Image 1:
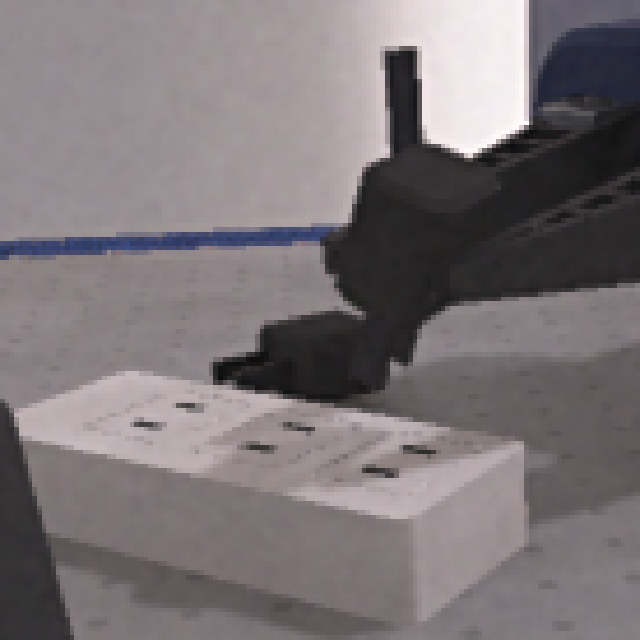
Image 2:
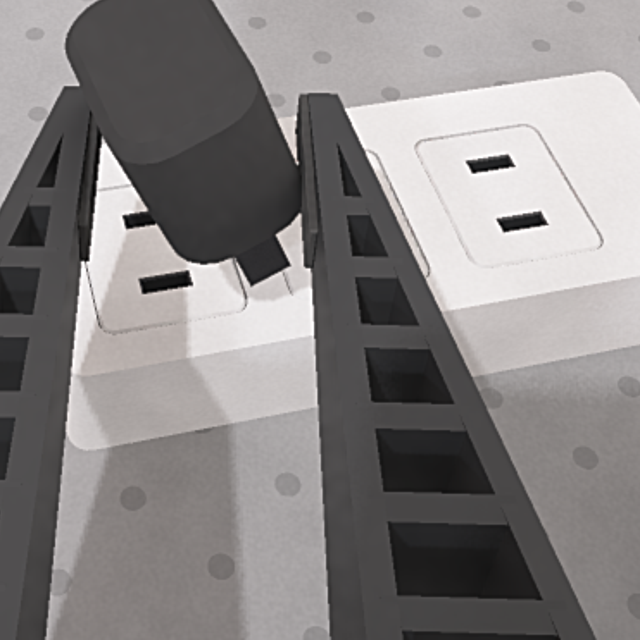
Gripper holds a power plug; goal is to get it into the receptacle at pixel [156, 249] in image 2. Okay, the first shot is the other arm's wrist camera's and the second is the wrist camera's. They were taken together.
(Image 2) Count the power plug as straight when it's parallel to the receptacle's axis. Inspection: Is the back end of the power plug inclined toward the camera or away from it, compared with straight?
The back end is inclined 6.4° toward the camera.
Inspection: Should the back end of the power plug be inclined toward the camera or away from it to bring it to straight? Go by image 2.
The back end should be inclined 6.4° away from the camera.
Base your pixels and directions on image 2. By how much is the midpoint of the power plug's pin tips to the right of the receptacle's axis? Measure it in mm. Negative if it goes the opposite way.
13.9
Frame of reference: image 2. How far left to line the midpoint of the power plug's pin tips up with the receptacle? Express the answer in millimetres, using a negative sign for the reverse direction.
13.9
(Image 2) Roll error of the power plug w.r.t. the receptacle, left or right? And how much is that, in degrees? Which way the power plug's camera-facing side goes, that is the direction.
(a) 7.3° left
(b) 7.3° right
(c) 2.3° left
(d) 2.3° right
b
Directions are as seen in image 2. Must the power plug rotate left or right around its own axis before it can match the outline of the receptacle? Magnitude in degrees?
7.3° left
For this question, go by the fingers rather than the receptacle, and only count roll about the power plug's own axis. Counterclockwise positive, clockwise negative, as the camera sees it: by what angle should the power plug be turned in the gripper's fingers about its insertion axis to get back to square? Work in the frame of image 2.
-22.7°
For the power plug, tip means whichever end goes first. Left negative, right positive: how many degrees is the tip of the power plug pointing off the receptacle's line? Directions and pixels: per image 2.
20.2°
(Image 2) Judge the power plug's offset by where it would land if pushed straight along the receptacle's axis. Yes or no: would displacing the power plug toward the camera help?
No
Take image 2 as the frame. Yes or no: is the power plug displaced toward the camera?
Yes
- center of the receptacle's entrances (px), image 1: (399, 460)
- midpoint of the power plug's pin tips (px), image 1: (379, 371)
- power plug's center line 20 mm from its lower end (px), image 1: (405, 279)
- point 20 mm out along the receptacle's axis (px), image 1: (393, 358)
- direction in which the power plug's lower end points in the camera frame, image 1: [-0.30, 0.76, 0.58]
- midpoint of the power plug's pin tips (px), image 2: (252, 241)
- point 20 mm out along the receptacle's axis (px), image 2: (159, 161)
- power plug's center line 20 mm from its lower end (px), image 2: (209, 159)
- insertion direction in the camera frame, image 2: [-0.03, 0.70, 0.72]
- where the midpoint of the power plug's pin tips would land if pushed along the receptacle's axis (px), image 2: (246, 294)
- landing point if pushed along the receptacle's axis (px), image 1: (384, 433)
